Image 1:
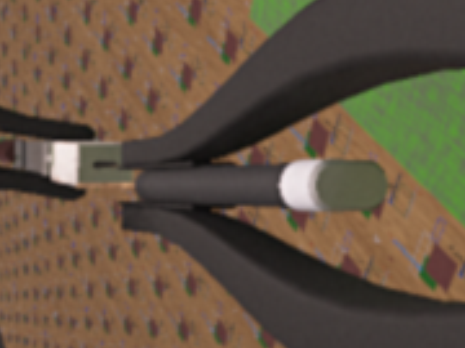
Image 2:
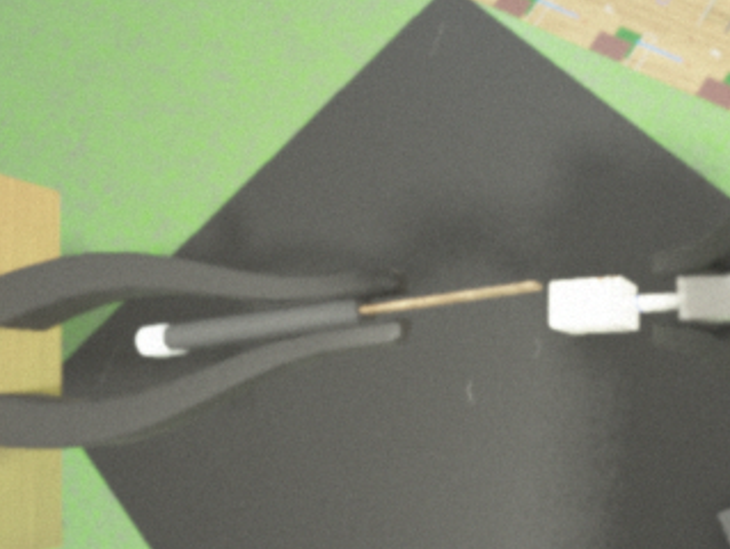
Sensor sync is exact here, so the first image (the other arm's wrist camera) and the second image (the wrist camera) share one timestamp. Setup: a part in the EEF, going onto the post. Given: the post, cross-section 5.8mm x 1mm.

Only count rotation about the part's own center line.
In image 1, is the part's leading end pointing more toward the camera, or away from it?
Toward
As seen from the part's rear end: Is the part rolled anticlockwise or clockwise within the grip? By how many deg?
8° clockwise
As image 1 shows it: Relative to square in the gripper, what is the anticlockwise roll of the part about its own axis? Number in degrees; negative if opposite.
8
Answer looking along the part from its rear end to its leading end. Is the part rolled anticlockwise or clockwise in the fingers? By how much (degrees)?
8° clockwise
